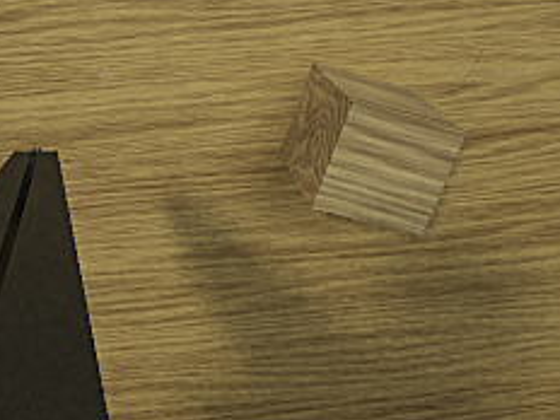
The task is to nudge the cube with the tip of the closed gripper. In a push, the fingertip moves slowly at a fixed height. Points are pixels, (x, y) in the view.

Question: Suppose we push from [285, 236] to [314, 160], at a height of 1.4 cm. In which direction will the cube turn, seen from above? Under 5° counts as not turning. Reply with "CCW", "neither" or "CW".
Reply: CW

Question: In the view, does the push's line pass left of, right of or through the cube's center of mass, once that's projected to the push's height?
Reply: Left of it

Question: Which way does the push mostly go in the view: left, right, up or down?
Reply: up
